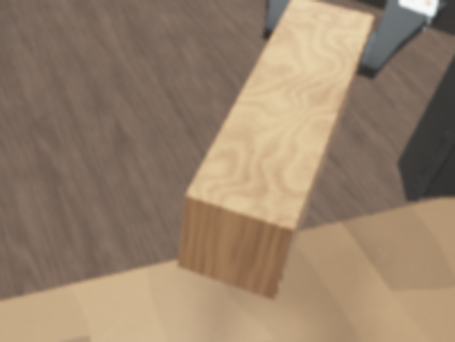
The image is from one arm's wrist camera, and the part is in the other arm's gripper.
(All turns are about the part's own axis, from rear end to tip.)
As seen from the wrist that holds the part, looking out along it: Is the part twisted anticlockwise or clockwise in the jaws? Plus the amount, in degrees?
clockwise, 7°
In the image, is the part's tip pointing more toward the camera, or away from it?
toward
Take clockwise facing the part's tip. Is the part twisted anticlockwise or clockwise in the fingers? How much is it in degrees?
anticlockwise, 7°
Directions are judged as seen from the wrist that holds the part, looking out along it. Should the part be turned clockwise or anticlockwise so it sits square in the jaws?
anticlockwise
